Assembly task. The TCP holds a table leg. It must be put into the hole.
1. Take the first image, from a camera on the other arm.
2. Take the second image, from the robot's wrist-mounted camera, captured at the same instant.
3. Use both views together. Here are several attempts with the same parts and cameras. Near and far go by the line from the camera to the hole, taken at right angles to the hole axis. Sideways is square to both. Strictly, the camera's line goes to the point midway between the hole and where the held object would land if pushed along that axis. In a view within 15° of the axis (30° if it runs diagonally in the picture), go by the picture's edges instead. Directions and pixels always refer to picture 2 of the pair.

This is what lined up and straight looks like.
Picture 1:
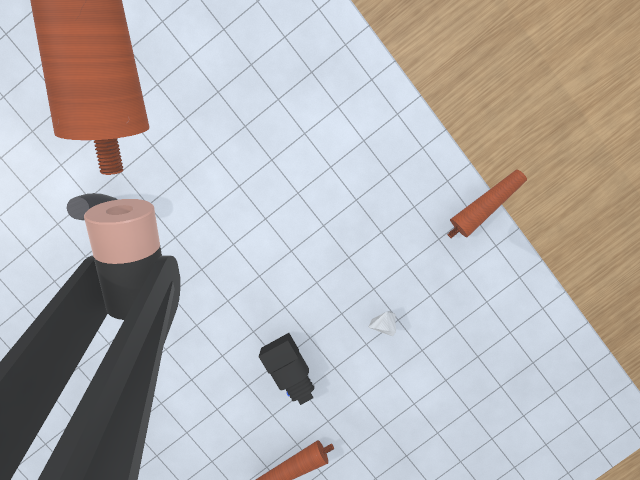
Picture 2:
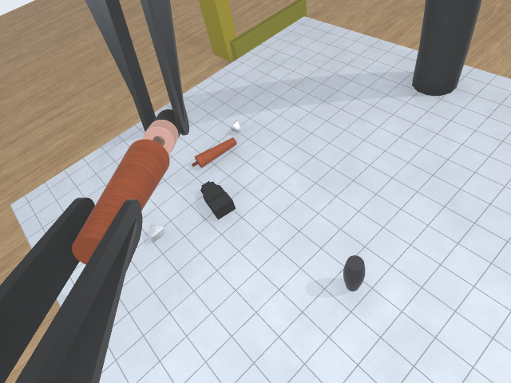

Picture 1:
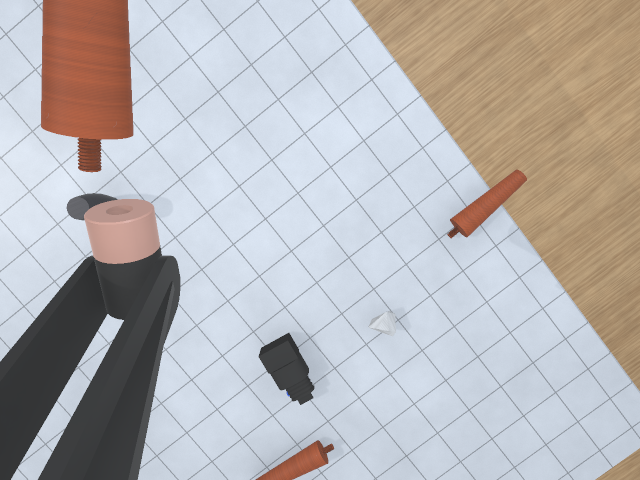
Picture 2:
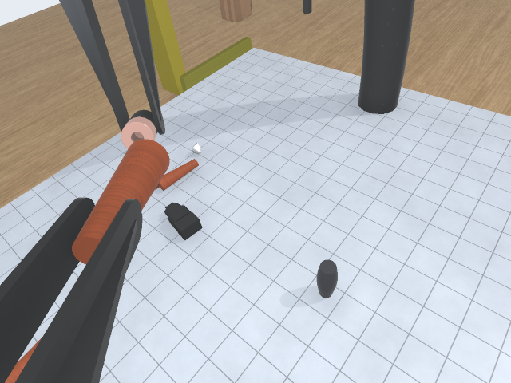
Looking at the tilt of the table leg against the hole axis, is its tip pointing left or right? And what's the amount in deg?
right, 5°
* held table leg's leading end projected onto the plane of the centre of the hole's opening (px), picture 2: (155, 144)

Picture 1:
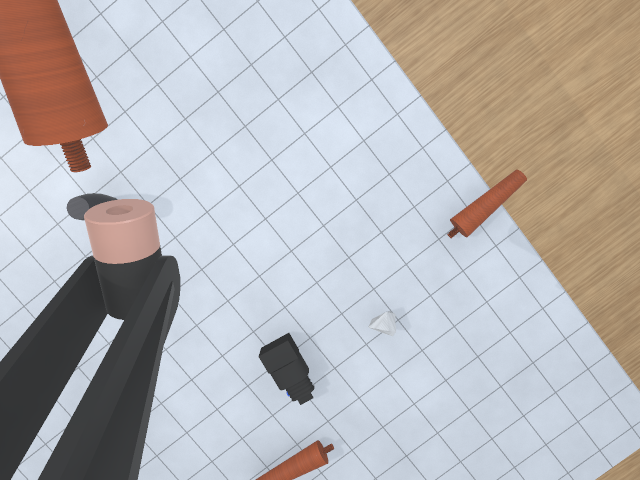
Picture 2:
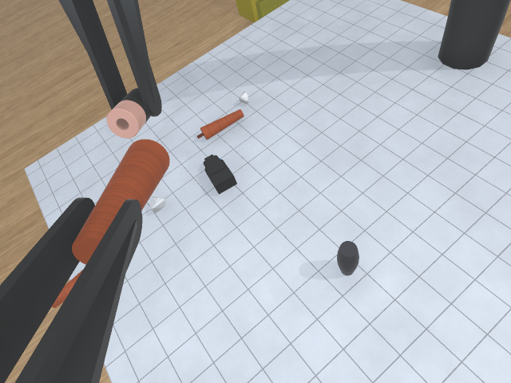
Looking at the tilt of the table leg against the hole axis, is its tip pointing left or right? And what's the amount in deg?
0°
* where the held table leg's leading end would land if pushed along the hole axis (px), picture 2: (158, 143)
